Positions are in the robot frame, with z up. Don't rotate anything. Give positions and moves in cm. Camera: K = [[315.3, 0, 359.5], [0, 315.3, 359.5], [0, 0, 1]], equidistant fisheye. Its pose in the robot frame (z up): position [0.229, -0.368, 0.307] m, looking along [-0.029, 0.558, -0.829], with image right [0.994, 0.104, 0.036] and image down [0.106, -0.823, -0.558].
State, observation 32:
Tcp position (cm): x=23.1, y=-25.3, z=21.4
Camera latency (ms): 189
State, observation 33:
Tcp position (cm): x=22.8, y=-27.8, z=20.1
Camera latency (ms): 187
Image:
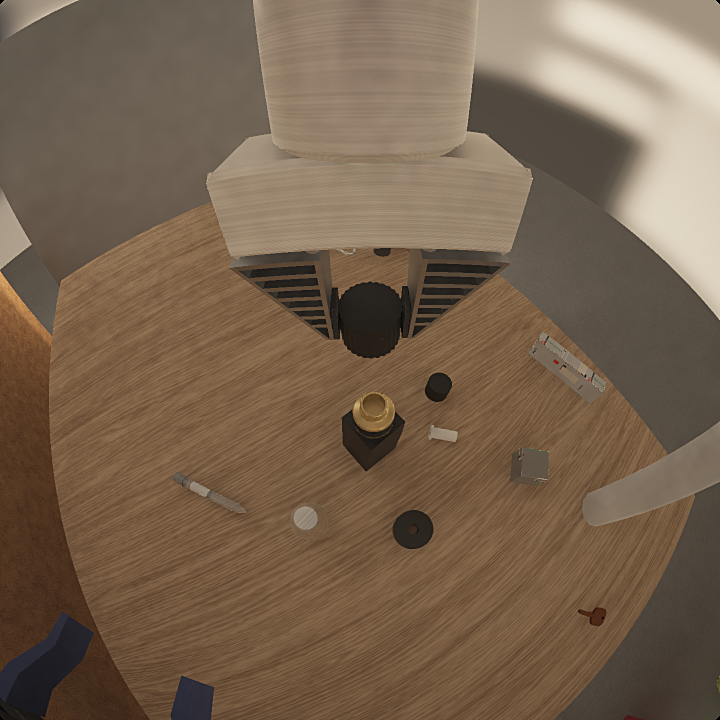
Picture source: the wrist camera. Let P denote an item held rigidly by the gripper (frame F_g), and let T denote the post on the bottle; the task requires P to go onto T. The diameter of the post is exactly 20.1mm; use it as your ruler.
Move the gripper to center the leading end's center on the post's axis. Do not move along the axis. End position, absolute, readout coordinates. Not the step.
x=23.0, y=-27.5, z=20.1

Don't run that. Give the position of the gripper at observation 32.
x=23.1, y=-25.3, z=21.4

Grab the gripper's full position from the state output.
x=22.8, y=-27.8, z=20.1

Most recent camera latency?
187 ms

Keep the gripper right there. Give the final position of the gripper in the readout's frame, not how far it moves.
x=22.8, y=-27.8, z=20.1
